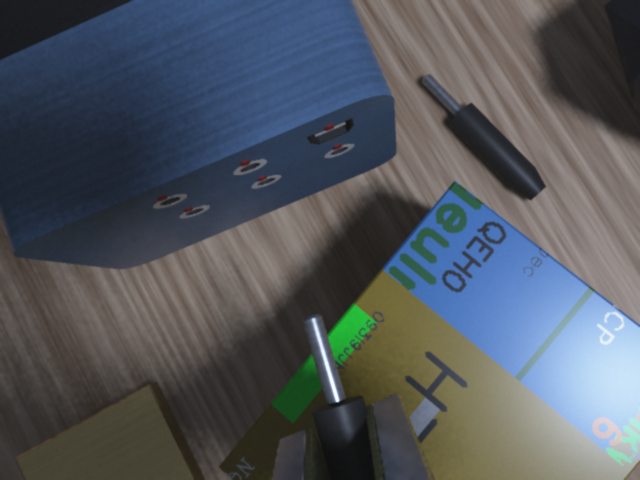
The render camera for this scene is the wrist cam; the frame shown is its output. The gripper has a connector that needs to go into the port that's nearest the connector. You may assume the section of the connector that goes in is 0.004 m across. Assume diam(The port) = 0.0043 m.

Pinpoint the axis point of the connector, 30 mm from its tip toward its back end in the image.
(354, 463)

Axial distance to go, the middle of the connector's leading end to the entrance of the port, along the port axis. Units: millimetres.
31.5 mm

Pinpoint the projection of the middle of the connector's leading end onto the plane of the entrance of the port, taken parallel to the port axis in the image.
(255, 172)

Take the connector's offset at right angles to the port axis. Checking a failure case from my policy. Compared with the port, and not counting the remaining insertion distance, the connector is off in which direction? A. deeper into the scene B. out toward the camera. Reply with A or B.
A

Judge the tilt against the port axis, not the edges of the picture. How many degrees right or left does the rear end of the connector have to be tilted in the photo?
5° right.

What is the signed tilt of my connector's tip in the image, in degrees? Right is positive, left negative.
5°

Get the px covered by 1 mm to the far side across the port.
1.3

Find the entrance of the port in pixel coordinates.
(250, 167)

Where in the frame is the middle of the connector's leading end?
(311, 315)
